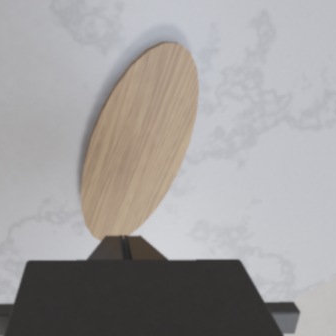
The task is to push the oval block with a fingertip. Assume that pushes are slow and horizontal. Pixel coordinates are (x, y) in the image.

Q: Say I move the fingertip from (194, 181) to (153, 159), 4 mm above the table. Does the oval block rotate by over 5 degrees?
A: No.
